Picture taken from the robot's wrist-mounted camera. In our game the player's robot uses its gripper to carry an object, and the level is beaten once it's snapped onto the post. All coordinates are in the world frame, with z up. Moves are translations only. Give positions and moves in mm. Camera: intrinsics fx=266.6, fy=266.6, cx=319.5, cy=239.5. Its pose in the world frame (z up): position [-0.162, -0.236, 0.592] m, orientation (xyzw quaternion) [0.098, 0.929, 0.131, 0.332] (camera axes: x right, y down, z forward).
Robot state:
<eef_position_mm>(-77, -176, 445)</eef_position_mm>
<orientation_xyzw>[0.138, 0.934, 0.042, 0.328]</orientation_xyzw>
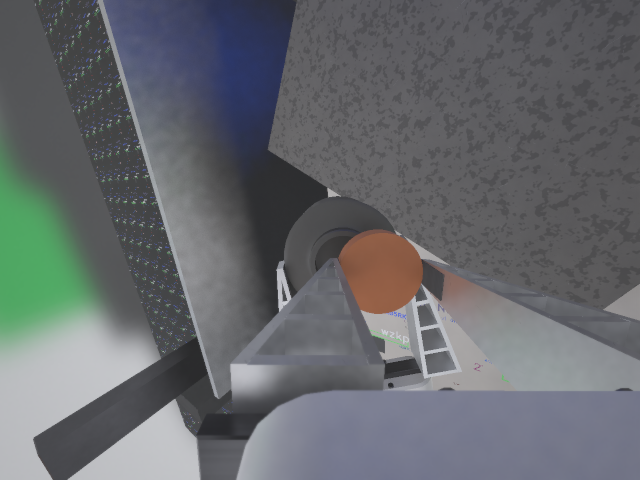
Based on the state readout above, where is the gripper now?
(-77, -176, 445)
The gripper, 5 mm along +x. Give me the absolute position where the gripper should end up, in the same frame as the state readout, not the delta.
(-72, -176, 445)
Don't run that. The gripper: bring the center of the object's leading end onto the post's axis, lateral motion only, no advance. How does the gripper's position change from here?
(17, -8, 12)
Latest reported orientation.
[0.138, 0.934, 0.042, 0.328]
